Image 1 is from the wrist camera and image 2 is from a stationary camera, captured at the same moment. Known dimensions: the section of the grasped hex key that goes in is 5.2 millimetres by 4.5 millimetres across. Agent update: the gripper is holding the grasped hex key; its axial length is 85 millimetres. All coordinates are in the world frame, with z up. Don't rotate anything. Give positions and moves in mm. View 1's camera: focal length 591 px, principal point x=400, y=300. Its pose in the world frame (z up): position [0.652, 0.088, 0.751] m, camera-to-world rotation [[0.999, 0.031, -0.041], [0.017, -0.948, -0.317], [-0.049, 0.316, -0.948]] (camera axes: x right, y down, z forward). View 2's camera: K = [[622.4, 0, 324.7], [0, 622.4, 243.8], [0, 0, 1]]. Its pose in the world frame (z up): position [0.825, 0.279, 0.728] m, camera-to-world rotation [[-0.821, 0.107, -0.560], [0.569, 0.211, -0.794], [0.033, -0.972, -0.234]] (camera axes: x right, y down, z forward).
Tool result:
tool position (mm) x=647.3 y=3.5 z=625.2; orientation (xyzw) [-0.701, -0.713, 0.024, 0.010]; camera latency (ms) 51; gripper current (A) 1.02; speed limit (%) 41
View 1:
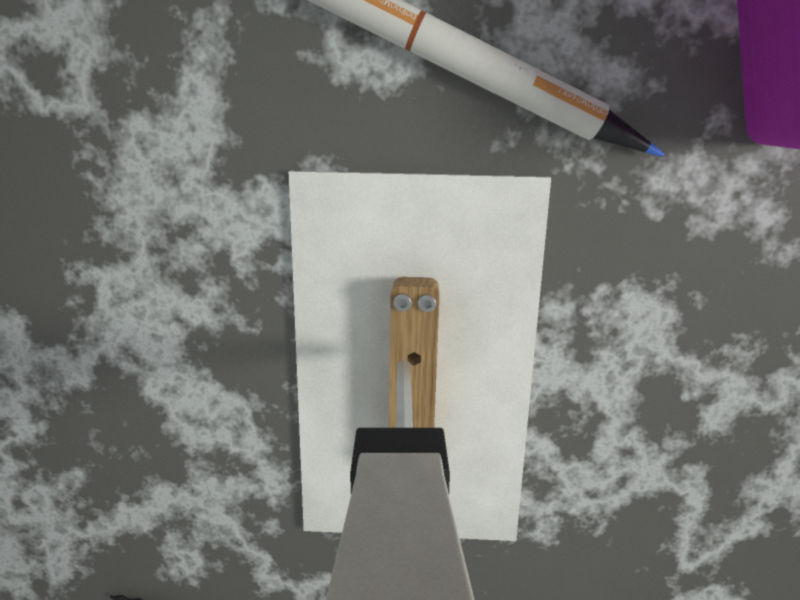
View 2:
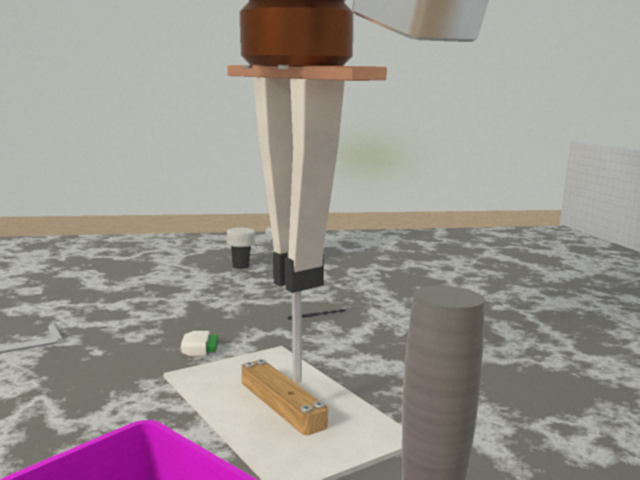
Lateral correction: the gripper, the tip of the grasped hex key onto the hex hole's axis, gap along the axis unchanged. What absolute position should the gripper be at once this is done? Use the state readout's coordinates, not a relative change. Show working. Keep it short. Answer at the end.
Now at x=647.3 y=3.5 z=625.2
Move by x=3.4 y=-0.2 z=0.0
x: 647.3 + 3.4 = 650.7
y: 3.5 - 0.2 = 3.3
z: 625.2 + 0.0 = 625.2
Answer: x=650.7 y=3.3 z=625.2
